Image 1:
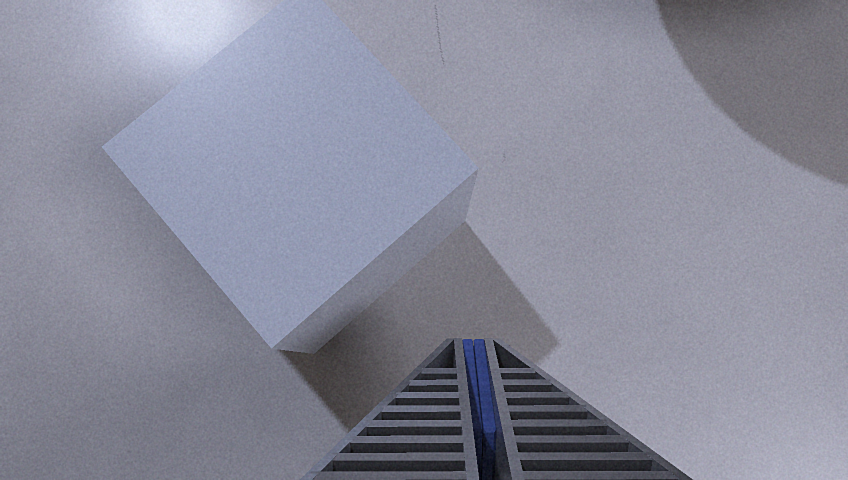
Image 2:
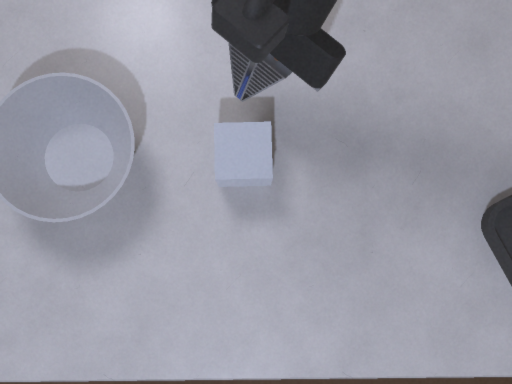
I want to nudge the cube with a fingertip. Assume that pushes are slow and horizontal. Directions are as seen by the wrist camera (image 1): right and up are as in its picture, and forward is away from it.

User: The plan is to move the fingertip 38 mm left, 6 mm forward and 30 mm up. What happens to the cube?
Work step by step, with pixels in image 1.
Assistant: The push goes from [472, 366] to [305, 230].
In image 1, it goes mostly left.
The center of mass is at [310, 189]. Projected to the push's height, it's at [296, 168].
The push's line passes below the center of mass.
Pushing left, below the center of mass, turns it clockwise.
Answer: It slides, and turns clockwise by about 15° (seen from above).

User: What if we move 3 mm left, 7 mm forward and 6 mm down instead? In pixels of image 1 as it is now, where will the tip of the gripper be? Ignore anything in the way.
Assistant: [457, 387]

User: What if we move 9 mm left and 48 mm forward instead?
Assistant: [429, 337]

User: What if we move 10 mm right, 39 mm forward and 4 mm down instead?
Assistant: [499, 358]

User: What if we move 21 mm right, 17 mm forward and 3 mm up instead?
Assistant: [552, 343]

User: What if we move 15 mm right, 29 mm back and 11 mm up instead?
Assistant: [564, 332]
